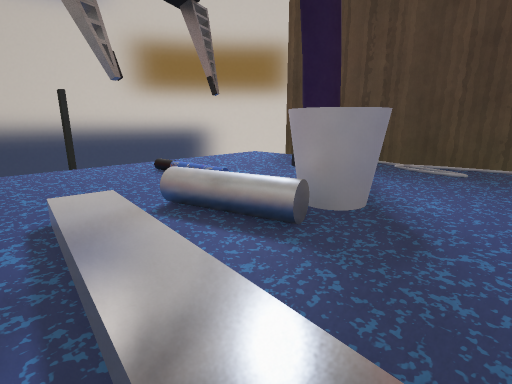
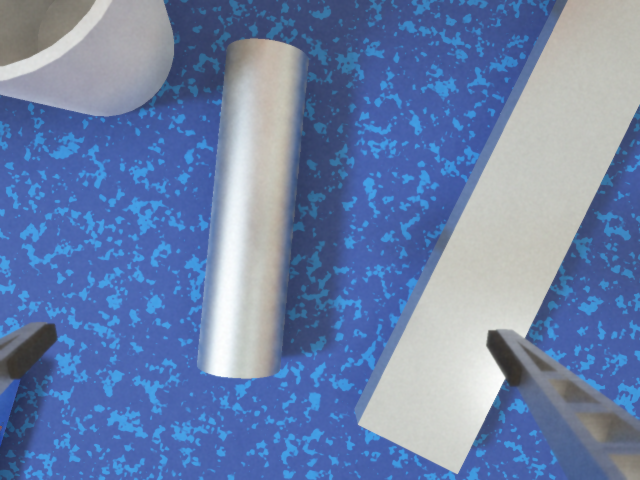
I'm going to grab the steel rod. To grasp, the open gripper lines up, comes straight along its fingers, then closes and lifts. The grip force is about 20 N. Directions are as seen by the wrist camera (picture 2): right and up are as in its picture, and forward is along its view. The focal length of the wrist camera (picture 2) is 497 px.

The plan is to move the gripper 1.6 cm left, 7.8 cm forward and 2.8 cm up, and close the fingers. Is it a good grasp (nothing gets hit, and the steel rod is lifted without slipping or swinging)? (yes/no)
yes
